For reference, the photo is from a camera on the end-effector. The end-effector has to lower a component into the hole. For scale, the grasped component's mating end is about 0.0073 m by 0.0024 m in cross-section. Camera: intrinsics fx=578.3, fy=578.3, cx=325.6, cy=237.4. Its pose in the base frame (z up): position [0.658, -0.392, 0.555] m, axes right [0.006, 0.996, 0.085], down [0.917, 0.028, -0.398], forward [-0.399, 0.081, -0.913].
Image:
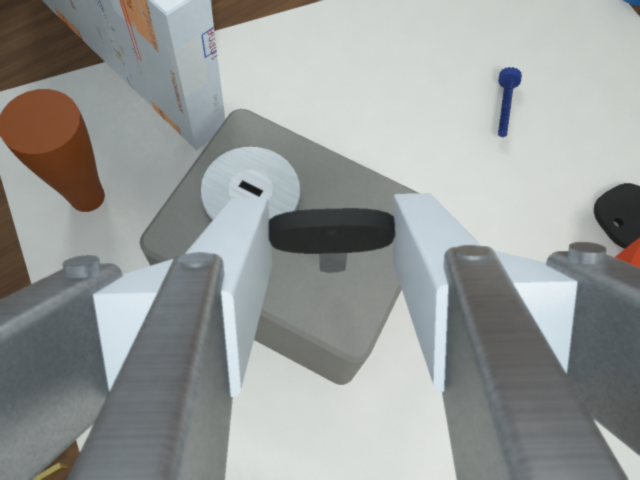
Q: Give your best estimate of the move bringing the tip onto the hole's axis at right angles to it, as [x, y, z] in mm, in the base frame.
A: [-26.9, -24.2, 0.0]
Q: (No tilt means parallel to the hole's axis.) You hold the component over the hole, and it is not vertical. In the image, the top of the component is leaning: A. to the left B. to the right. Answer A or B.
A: A
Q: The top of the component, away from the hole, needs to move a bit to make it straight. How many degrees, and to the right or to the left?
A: 5° to the right
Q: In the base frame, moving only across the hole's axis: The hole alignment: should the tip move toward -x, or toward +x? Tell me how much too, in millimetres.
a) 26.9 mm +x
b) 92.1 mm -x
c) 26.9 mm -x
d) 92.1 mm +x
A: c
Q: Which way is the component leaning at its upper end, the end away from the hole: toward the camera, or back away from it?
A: Toward the camera
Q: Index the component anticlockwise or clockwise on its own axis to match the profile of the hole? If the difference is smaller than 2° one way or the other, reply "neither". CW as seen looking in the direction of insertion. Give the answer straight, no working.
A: clockwise
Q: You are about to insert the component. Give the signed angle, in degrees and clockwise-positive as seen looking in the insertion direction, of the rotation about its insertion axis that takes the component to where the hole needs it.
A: +29°
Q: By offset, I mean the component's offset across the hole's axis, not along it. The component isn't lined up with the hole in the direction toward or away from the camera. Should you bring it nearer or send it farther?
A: Farther
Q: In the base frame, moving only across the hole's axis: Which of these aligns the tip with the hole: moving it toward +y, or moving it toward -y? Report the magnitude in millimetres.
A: 24.2 mm -y
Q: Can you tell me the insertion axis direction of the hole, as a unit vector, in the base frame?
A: [0.00, 0.00, -1.00]
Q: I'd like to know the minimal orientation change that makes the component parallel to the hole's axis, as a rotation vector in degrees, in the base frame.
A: [-6, -10, 0]
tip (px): (332, 268)
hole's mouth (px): (250, 188)
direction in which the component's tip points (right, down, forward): [0.01, 0.23, 0.97]
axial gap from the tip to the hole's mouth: 4.1 mm
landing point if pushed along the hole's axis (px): (330, 273)
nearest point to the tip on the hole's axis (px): (250, 182)
